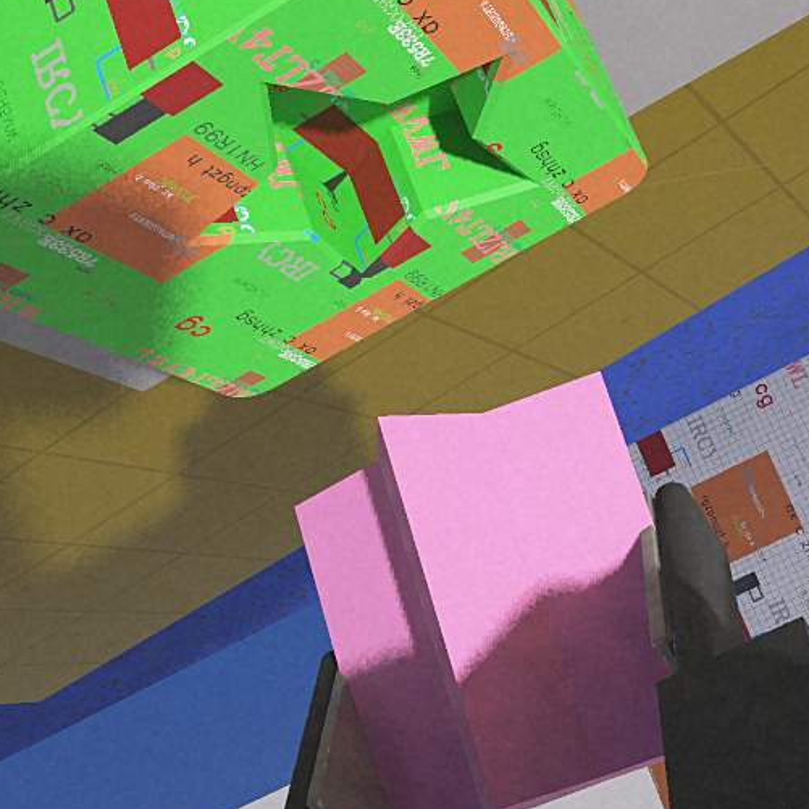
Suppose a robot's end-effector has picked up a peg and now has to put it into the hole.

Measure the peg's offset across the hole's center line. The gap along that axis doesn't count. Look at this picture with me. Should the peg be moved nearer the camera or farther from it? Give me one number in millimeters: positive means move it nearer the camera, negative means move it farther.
-0.7 mm

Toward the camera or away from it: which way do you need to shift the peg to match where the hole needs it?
Away

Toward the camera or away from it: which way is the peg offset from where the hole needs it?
Toward

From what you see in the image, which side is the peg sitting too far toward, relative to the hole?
The left

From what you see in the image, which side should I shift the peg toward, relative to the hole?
The right

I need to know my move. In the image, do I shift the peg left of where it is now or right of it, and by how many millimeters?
Right of it, 1.9 mm

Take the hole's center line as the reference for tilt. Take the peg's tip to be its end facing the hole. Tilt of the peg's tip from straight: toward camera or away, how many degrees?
Toward, 3°

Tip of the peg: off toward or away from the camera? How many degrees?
Toward, 3°

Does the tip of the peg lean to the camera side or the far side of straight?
It leans to the camera side, by 3°.

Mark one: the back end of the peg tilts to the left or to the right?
left

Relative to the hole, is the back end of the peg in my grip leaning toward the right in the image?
No

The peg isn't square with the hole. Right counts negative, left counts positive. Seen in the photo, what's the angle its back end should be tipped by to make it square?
-3°
